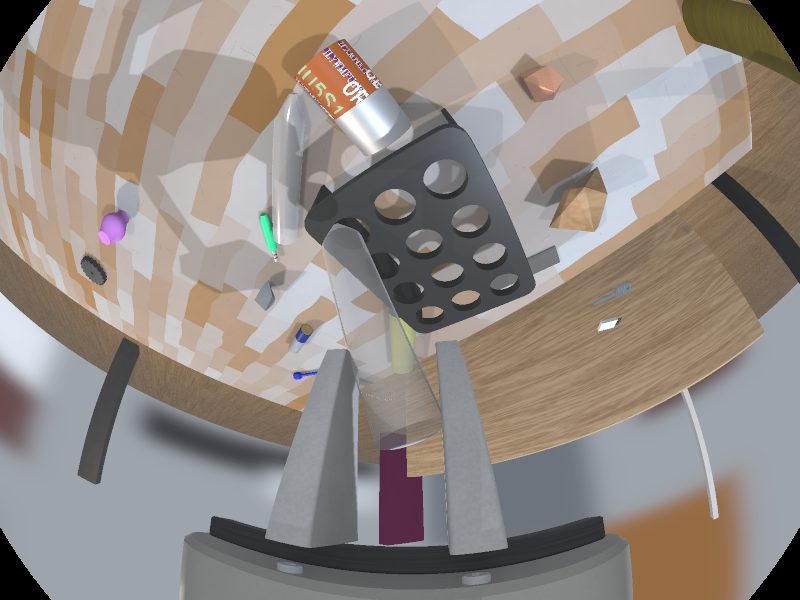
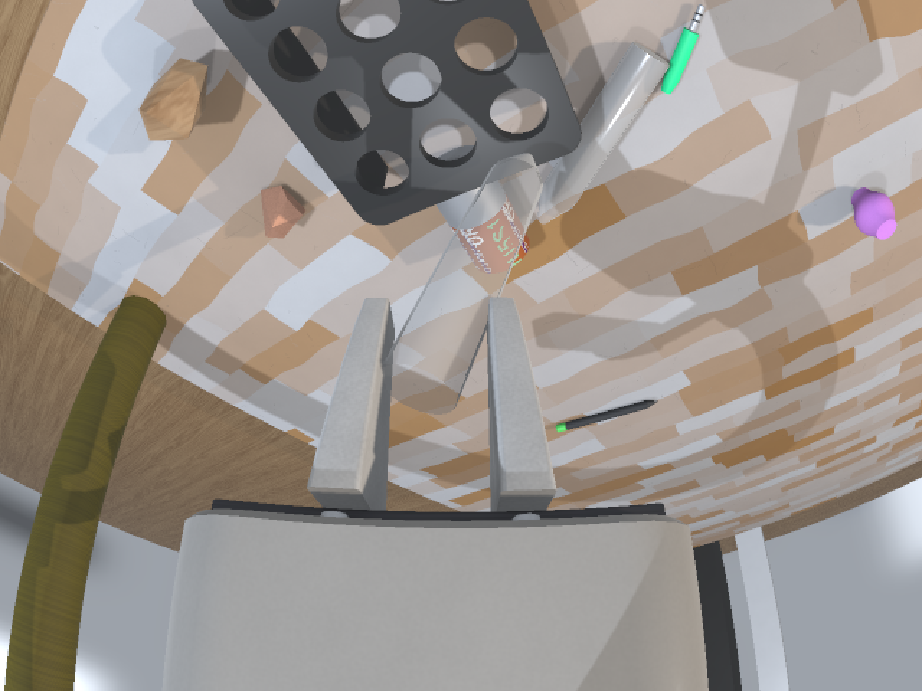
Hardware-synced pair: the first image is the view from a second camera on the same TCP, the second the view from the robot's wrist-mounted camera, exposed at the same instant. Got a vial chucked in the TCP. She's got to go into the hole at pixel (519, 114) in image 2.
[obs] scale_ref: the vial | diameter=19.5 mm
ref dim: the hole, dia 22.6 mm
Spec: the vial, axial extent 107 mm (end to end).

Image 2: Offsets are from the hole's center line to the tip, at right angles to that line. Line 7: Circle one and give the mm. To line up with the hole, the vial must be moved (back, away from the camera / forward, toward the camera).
Forward, toward the camera, 13.3 mm
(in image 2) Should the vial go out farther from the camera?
No
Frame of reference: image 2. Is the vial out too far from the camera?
Yes
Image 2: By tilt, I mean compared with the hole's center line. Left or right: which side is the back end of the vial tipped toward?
Left
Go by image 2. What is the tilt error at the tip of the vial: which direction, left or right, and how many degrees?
Right, 19°
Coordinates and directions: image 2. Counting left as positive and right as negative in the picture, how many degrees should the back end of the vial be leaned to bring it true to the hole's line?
-19°
